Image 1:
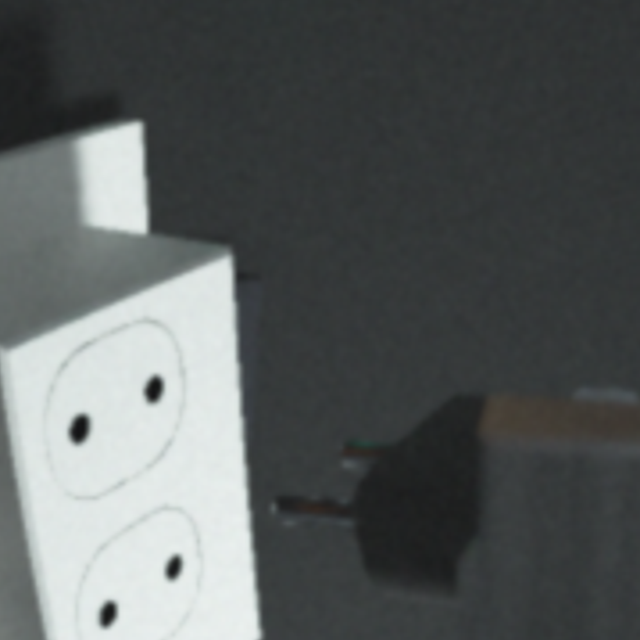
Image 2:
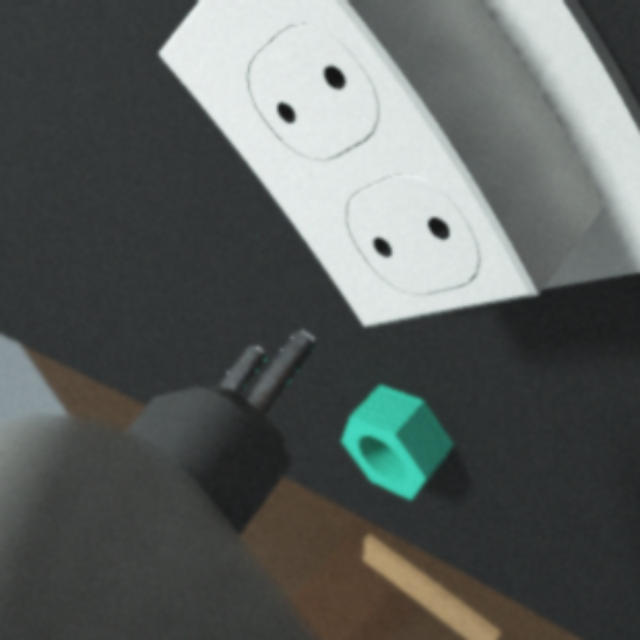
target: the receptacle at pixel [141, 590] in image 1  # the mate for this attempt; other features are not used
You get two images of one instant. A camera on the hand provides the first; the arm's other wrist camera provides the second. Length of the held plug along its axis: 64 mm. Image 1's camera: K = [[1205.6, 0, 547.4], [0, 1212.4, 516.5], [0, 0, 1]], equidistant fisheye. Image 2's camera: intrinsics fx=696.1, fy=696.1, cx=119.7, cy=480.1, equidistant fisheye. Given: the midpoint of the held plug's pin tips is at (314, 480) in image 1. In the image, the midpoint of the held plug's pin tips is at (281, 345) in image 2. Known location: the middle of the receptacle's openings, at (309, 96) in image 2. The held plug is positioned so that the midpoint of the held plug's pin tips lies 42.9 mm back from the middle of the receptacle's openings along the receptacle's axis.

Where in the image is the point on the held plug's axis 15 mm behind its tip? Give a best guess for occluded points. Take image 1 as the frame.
(395, 487)

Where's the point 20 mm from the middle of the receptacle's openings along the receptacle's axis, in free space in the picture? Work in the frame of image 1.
(223, 621)

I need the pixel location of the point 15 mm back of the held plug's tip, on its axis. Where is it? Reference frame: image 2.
(235, 405)

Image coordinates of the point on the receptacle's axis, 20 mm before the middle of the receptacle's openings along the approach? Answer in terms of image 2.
(247, 137)

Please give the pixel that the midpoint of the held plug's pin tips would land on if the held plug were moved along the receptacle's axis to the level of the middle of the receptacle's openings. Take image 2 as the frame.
(406, 227)

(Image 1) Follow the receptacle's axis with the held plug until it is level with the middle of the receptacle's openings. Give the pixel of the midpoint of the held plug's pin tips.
(115, 423)

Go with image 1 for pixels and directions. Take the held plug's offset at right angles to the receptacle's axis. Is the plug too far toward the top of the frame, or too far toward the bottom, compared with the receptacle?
Too far toward the top

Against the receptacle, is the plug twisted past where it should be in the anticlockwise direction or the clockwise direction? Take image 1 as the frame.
anticlockwise

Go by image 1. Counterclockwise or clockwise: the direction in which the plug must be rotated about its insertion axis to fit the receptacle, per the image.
clockwise

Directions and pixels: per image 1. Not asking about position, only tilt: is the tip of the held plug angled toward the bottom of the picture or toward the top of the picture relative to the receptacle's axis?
Down

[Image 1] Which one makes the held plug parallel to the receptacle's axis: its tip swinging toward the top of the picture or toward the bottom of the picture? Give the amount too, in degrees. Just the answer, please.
8° up

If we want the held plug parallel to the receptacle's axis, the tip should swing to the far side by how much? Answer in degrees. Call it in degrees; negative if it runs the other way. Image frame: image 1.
-5

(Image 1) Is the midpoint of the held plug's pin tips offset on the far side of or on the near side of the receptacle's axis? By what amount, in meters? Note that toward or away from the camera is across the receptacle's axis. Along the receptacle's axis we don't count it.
0.0217 m to the near side
